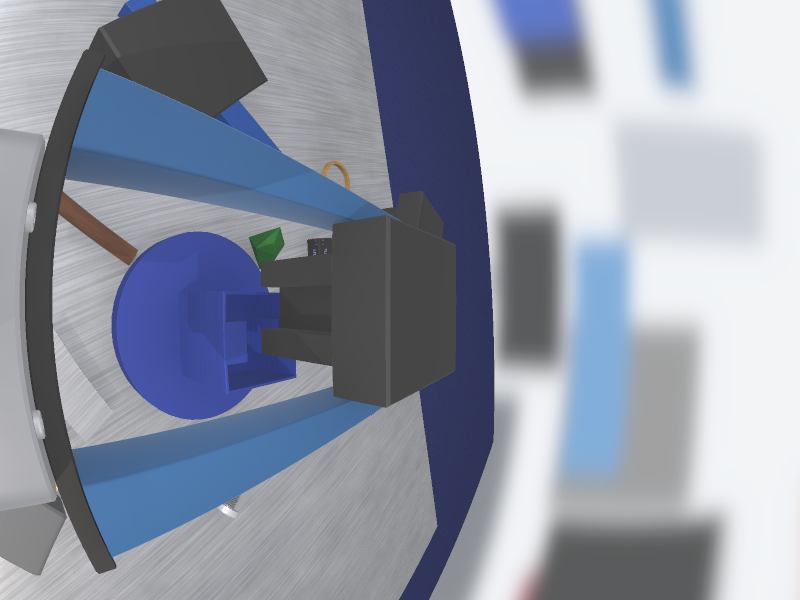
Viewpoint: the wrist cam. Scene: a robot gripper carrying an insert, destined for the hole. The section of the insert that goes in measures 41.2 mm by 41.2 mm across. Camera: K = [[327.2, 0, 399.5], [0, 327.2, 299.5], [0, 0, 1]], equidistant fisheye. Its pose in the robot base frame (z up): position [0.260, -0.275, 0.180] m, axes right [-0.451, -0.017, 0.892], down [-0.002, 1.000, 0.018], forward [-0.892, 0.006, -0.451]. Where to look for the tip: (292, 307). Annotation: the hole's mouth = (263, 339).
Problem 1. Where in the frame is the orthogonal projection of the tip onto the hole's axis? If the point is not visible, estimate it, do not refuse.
(267, 340)
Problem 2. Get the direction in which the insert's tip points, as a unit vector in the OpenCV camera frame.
[-0.87, 0.00, 0.50]
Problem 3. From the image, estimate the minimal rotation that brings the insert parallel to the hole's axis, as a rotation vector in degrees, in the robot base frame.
[-1, -3, 0]
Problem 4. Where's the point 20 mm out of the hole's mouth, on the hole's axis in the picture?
(292, 344)
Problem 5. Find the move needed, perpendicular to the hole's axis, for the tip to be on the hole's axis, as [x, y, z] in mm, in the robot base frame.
[16.8, 15.0, 0.0]
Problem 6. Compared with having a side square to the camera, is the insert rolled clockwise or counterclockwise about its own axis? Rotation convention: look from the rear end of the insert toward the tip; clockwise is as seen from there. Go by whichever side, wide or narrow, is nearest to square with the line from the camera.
Counterclockwise
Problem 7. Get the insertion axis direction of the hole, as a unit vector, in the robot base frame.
[0.00, 0.00, -1.00]
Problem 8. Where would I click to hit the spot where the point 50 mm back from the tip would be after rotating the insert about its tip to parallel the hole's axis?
(379, 311)
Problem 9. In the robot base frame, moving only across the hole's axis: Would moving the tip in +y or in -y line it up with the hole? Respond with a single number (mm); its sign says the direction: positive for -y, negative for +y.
-15
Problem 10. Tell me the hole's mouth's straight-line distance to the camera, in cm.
15.7 cm
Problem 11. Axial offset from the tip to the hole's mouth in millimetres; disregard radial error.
3 mm
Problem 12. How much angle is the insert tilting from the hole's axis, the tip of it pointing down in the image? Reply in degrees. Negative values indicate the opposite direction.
0.6
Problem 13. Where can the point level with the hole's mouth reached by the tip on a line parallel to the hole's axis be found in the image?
(288, 307)
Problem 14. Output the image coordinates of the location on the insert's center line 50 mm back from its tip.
(375, 308)
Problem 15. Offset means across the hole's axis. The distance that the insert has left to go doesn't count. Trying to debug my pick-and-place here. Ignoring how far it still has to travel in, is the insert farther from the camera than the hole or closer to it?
Farther
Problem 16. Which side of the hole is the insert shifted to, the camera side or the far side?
The far side, 15 mm.
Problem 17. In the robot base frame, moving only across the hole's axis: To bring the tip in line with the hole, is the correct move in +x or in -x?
+x
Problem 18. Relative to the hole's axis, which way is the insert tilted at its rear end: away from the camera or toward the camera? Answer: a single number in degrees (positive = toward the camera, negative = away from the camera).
3.1
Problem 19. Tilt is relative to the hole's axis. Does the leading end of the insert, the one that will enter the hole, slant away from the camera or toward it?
away
